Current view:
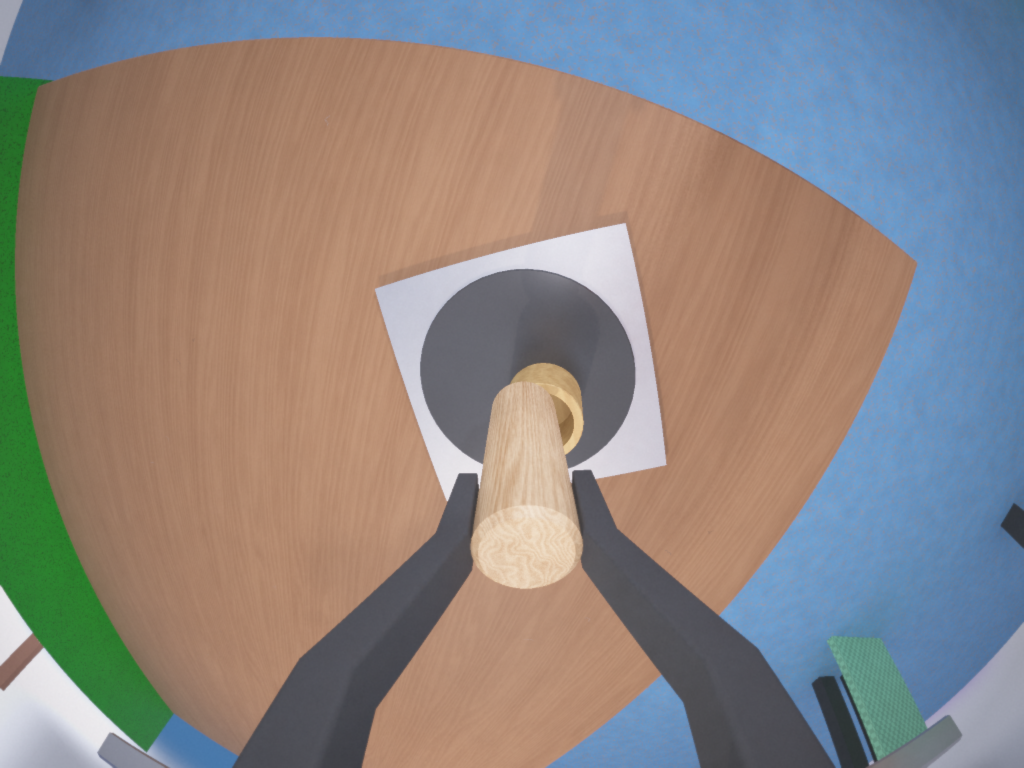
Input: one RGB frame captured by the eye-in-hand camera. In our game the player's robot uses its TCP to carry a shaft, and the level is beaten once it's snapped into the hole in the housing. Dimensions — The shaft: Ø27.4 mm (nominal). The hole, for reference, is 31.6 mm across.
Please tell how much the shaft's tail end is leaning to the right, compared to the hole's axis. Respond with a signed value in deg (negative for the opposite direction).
6.1

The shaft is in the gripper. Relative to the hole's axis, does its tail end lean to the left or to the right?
right

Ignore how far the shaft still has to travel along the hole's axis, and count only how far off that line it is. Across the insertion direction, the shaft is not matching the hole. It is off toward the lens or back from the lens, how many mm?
Toward the lens, 9.1 mm.

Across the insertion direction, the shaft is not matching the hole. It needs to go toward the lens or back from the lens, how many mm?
Back from the lens, 9.1 mm.

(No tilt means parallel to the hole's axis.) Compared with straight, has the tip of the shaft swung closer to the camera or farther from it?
farther

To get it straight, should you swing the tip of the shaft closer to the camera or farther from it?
closer
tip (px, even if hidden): [523, 409]
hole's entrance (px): [540, 424]
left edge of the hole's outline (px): [507, 417]
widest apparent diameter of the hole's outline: 68 px
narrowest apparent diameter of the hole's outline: 61 px
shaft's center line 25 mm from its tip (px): [523, 434]
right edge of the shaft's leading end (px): [549, 414]
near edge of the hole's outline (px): [546, 393]
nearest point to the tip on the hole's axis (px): [539, 432]
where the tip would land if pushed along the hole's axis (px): [525, 402]
